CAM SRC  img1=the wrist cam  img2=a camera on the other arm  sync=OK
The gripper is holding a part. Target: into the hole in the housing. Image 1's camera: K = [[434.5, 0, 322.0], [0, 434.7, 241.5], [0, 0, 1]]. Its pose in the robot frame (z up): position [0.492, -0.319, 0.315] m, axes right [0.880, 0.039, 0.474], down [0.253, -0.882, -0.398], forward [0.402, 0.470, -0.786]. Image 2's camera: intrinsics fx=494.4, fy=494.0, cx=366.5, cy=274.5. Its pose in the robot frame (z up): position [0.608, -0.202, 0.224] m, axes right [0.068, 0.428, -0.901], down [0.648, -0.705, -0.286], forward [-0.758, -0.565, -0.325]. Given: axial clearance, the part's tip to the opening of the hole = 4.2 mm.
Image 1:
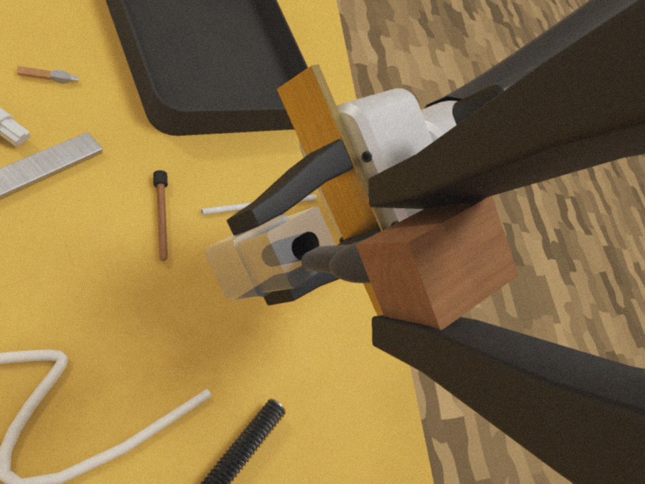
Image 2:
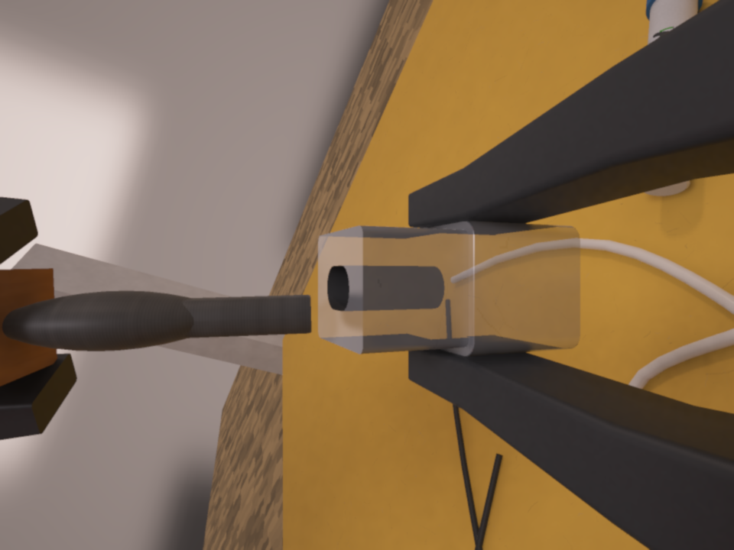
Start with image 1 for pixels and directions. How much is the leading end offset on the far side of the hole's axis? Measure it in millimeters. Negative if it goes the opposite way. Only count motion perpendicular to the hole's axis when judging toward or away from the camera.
-1

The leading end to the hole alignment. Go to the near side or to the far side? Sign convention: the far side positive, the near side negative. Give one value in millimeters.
1
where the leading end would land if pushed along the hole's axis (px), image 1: (307, 260)

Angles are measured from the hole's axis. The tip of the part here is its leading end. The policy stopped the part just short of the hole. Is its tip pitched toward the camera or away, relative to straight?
Its tip is pitched away from the camera.

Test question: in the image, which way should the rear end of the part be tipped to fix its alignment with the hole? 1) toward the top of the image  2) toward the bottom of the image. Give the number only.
1
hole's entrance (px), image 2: (337, 288)
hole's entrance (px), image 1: (305, 245)

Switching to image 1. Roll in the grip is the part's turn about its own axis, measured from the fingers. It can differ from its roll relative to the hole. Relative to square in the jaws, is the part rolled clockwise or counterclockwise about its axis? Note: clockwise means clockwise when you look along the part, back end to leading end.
counterclockwise
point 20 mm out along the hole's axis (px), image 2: (216, 289)
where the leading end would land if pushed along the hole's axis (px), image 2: (333, 312)
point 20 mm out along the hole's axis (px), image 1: (347, 235)
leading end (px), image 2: (310, 313)
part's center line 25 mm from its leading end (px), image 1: (357, 259)
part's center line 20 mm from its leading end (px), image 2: (191, 317)

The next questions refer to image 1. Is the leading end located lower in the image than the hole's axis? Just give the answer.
yes

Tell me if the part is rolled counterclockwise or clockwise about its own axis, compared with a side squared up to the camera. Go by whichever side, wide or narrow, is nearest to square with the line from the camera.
counterclockwise
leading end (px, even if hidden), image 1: (315, 258)

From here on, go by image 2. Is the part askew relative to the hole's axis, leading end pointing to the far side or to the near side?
near side
